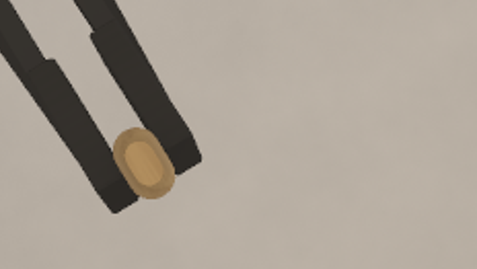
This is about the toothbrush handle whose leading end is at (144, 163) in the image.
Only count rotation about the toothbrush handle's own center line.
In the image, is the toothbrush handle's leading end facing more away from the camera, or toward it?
Toward
